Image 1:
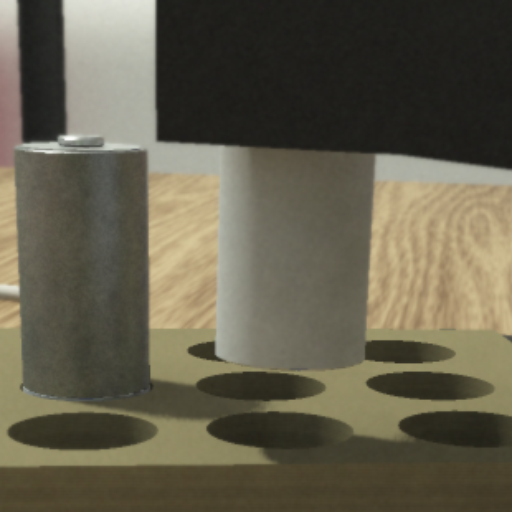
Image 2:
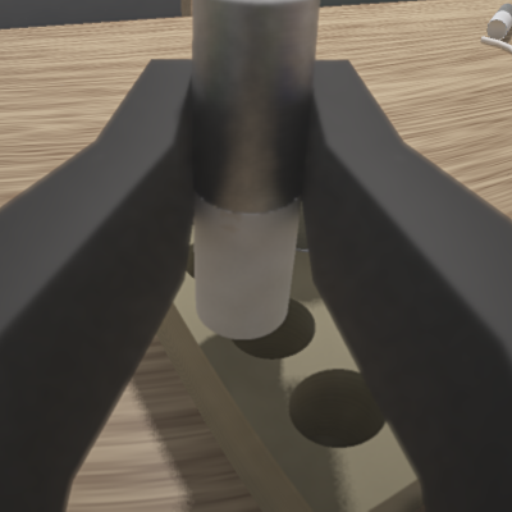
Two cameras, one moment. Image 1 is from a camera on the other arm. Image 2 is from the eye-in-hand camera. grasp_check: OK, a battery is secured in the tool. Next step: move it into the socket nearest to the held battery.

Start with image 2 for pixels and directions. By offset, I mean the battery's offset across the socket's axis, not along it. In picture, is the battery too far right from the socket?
No
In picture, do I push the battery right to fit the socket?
Yes
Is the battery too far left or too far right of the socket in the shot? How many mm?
Left, 6.4 mm
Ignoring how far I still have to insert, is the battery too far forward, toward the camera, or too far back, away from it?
It's too far forward.
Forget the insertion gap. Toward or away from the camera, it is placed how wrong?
Too much toward the camera
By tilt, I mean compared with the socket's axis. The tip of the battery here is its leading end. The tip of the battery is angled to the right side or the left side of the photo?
It is angled to the left side.
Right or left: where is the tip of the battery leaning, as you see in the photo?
left
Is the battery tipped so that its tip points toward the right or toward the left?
Its tip points toward the left.
